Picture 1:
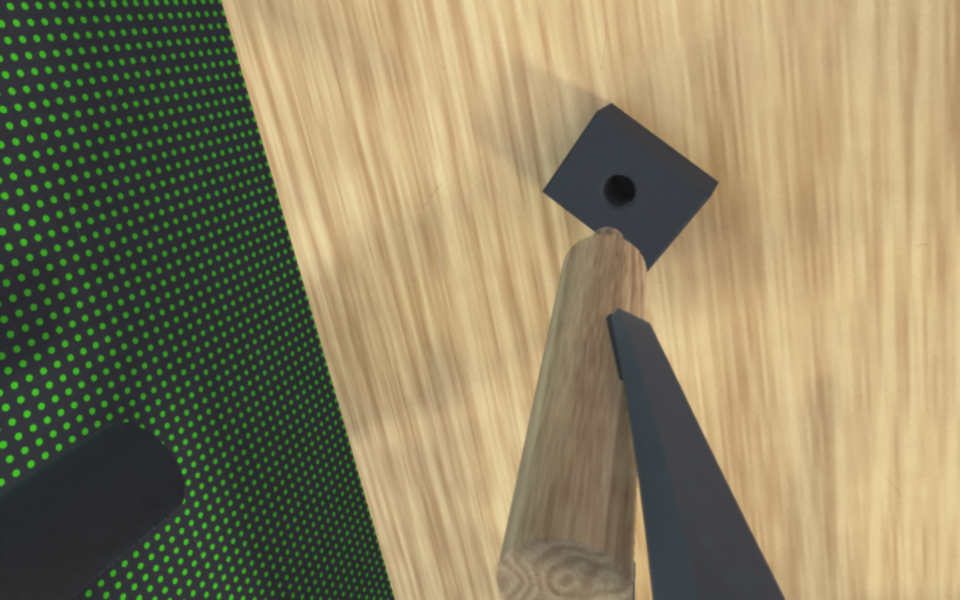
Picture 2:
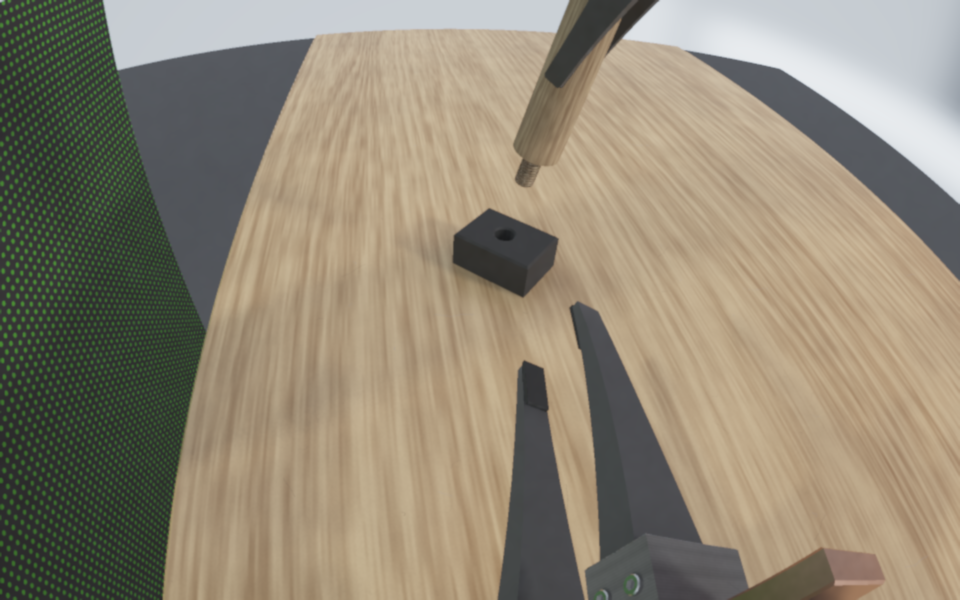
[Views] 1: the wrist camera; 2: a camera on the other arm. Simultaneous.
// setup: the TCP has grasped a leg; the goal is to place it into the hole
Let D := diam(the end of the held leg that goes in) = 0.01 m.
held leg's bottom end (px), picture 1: (607, 241)
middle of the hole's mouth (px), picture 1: (618, 191)
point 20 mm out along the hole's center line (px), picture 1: (603, 206)
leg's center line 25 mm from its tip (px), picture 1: (602, 281)
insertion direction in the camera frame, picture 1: [0.40, -0.36, 0.84]
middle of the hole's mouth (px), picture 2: (504, 233)
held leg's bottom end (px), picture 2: (523, 181)
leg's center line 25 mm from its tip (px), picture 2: (540, 141)
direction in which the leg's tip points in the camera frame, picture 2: [-0.25, 0.60, 0.76]
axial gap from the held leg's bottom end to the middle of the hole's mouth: 37 mm
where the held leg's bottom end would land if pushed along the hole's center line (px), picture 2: (515, 240)
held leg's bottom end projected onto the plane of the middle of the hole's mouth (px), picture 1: (634, 209)
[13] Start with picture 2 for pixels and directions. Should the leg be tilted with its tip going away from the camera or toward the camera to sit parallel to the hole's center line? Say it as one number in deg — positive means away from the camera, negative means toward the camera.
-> -7
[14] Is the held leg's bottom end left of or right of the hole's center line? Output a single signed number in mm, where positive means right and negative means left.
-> 6
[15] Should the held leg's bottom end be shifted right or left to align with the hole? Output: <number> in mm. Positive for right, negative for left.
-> -6
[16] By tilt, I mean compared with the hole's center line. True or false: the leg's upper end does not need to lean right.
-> true
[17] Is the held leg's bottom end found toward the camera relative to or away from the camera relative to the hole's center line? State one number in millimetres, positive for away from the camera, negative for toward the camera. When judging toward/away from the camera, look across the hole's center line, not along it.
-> -5
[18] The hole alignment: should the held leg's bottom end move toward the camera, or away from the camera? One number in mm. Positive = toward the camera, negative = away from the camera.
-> -5
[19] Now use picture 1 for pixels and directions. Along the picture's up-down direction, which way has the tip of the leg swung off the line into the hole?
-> Upward
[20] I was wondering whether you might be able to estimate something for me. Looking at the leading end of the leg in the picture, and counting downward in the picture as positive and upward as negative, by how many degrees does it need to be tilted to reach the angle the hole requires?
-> +7°
